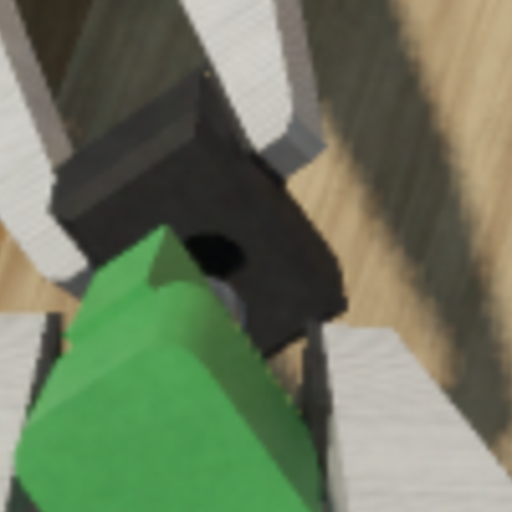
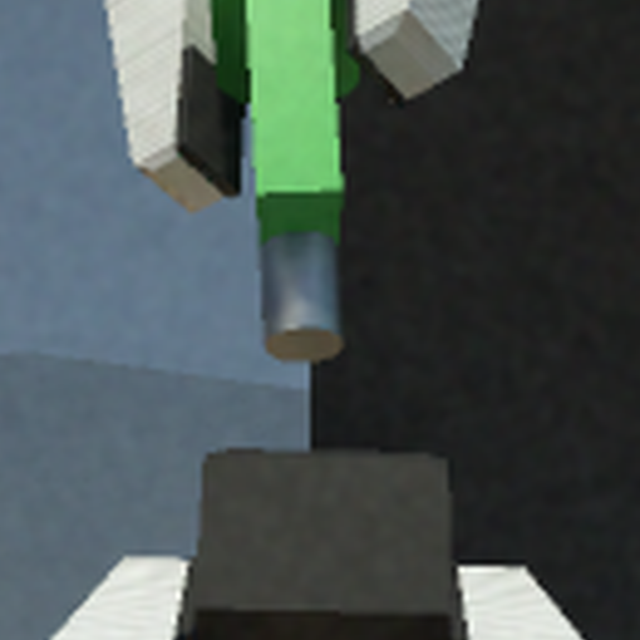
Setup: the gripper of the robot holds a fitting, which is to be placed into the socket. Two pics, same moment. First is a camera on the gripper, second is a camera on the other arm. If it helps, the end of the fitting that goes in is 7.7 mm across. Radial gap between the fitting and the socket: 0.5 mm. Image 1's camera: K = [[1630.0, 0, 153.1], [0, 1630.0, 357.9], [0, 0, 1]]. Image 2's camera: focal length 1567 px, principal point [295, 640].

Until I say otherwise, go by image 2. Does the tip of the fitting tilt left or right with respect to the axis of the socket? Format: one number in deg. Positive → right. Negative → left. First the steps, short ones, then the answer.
Tip at [304, 345]
30 mm back along its center line: [288, 70]
If it were straight, that would be at [312, 108]
The difference has a component of 24.0 px left
At about 9.92 px/mm, that's 24.0 / 9.92 = 2.4 mm
Its rear end leans asin(2.4 / 30) = 5° that way, so its tip points right
Answer: 5
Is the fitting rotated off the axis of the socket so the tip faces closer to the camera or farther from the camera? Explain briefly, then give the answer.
Tip at [304, 345]
30 mm back along its center line: [288, 70]
If it were straight, that would be at [312, 108]
The difference has a component of 41.9 px closer to the camera
At about 7.52 px/mm, that's 41.9 / 7.52 = 5.6 mm
Its rear end leans asin(5.6 / 30) = 11° that way, so its tip points farther from the camera
Answer: Farther
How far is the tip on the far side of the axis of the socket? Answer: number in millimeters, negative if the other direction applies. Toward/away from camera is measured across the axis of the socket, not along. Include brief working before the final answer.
Image 2: tip at [304, 345], socket at [317, 530]
Image 1: tip at [205, 316], socket at [208, 270]
Let g be the gap along the axis, d the offset away from image 2's camera, and s the offset to the right in image 2
s ≈ -1.7 mm
In image 2 it looks 17.3 mm out along the axis: 0.86 g - 0.5 d = 17.3
In image 1 it looks 4.4 mm out along the axis: 0.4 g + 0.74 d + 0.54 s = 4.4
Solving: g = 18.5 mm, d = -2.8 mm
Answer: -2.8
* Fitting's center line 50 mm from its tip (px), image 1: [169, 495]
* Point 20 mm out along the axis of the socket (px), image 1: [207, 354]
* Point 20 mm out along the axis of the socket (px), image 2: [322, 350]
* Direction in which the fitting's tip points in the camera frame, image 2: [0.05, 0.96, -0.27]
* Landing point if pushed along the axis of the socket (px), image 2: [299, 514]
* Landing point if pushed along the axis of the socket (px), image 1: [205, 242]
